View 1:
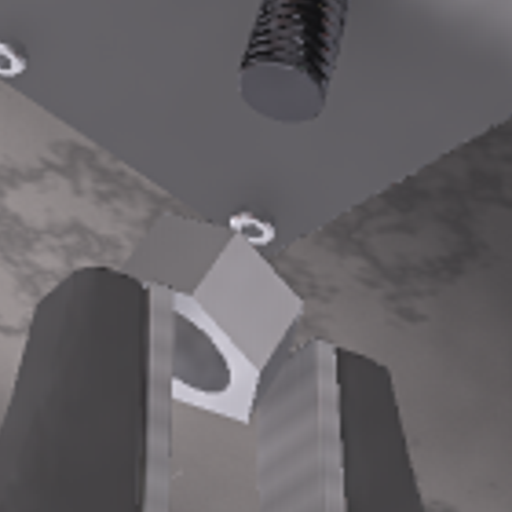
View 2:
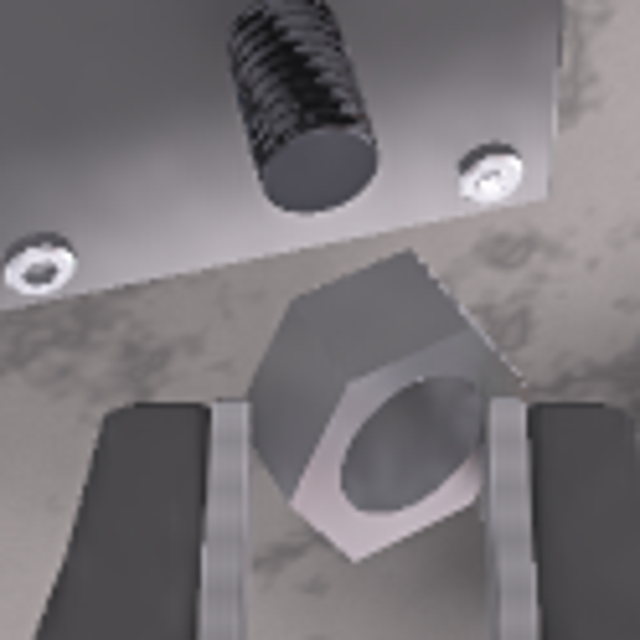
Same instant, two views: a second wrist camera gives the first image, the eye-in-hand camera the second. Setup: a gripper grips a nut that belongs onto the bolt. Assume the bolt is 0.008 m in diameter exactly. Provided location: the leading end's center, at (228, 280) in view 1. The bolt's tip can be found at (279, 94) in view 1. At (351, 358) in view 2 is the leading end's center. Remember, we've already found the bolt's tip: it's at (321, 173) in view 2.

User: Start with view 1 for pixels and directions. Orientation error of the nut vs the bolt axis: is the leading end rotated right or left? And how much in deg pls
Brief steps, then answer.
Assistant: Leading end at (228, 280)
10 mm back along its center line: (157, 383)
If it were straight, that would be at (193, 402)
The difference has a component of 39.8 px left
At about 13.7 px/mm, that's 39.8 / 13.7 = 2.9 mm
Its back end leans asin(2.9 / 10) = 17° that way, so its leading end points right
=> Right, 17°
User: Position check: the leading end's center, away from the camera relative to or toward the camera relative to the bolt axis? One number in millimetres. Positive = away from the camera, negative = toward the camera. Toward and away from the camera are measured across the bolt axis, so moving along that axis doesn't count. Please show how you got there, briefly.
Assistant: View 1: leading end at (228, 280), bolt at (279, 94)
View 2: leading end at (351, 358), bolt at (321, 173)
Let g be the gap along the axis, d the offset away from view 1's camera, and s the offset to the right in view 1
s ≈ 0.3 mm
In view 1 it looks 14.6 mm out along the axis: 0.8 g + 0.6 d = 14.6
In view 2 it looks 9.9 mm out along the axis: 0.77 g - 0.61 d + 0.17 s = 9.9
Solving: g = 15.6 mm, d = 3.5 mm
=> 3.5
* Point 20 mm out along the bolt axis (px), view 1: (216, 306)
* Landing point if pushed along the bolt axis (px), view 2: (291, 144)
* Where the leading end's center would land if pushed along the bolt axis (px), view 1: (275, 120)
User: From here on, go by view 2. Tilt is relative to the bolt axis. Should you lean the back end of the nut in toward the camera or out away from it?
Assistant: away
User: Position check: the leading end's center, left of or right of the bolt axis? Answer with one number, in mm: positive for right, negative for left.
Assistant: -1.3
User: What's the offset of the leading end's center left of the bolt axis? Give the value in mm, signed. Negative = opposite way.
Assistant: 1.3
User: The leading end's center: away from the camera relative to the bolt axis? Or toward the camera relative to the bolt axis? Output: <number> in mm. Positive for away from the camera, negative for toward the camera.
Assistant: -3.4
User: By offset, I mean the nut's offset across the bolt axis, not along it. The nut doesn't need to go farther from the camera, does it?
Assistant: Yes, it does.
